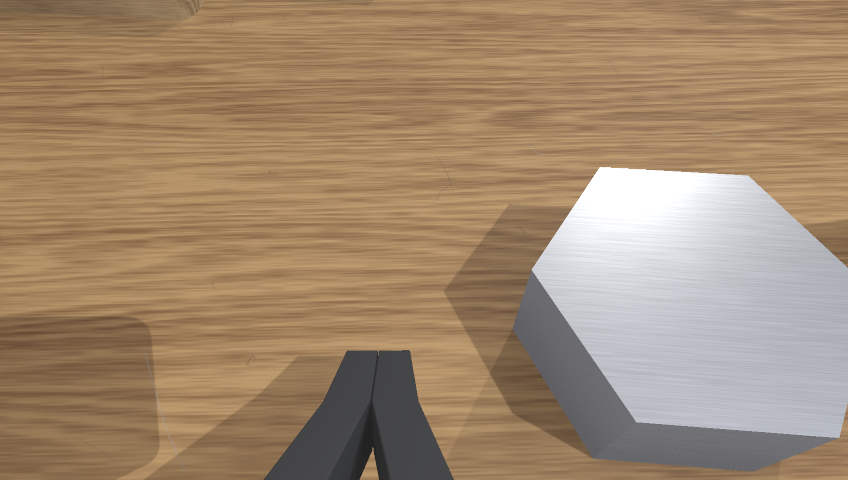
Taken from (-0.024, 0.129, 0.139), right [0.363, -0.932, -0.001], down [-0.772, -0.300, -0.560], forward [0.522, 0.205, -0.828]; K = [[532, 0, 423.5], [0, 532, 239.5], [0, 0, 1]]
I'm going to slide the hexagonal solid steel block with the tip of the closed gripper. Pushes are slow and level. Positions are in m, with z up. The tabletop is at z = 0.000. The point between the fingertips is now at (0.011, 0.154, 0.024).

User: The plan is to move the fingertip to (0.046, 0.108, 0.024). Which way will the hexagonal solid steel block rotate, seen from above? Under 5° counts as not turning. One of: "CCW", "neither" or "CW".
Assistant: neither

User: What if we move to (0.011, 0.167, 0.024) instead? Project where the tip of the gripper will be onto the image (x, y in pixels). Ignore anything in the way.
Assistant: (329, 354)

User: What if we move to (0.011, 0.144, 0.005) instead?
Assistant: (420, 414)
